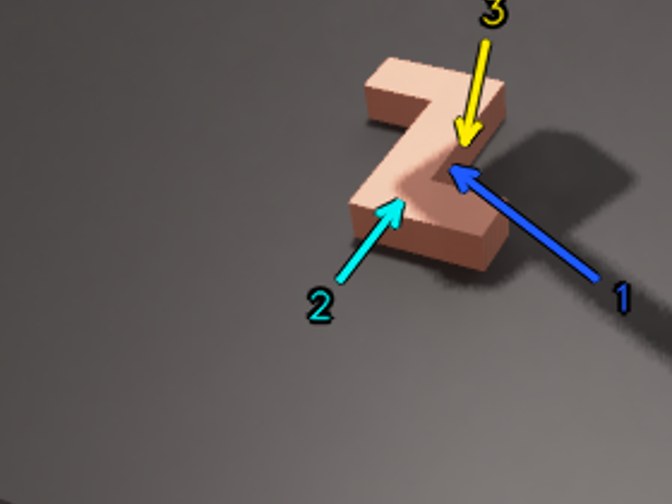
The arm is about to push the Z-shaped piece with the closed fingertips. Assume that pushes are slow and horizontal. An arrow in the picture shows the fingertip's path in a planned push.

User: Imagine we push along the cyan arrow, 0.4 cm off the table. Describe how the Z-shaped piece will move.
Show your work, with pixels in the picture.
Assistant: The push goes from [340, 279] to [398, 203].
In the picture, it goes mostly up.
The center of mass is at [433, 155]. Projected to the push's height, it's at [433, 163].
The push's line passes through the center of mass.
Pushing up, through the center of mass, slides it with almost no turn.
Answer: It slides along with almost no turn.
